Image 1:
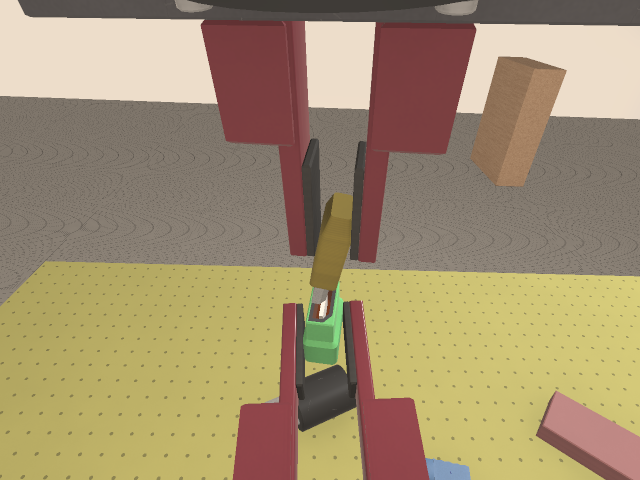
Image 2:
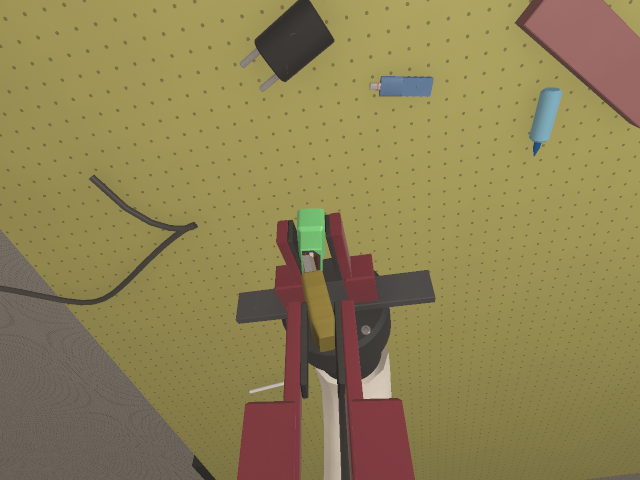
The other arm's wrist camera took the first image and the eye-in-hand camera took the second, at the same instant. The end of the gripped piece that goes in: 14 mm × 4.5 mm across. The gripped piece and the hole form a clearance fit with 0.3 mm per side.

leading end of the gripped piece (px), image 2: (308, 265)
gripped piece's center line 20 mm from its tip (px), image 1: (331, 246)
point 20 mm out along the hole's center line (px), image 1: (322, 259)
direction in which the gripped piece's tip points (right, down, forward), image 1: [-0.15, 0.69, 0.71]
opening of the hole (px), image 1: (323, 300)
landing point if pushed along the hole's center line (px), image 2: (308, 259)
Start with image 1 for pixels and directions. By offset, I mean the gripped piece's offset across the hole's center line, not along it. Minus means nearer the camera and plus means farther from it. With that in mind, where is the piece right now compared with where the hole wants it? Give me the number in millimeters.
+3.1 mm
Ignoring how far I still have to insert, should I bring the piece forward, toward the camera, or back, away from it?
I should bring it forward.
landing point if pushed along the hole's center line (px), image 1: (320, 293)
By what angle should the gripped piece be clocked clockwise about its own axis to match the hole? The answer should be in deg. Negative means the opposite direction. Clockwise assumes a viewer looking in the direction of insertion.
2
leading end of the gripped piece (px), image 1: (320, 287)
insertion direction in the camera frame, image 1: [0.02, 0.71, 0.70]
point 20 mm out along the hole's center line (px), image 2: (312, 304)
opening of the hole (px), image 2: (311, 263)
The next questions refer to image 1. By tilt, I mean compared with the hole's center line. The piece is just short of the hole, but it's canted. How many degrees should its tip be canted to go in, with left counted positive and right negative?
-10°
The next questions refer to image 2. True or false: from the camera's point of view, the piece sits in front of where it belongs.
True
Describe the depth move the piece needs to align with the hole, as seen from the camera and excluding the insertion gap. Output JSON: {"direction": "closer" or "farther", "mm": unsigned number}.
{"direction": "farther", "mm": 2.9}
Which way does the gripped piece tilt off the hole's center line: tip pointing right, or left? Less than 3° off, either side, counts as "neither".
left
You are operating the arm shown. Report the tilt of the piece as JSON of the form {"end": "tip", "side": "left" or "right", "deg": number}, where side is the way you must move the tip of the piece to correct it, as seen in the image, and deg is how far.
{"end": "tip", "side": "right", "deg": 10}
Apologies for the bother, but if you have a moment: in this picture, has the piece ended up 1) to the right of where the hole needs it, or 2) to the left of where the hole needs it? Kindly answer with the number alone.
2
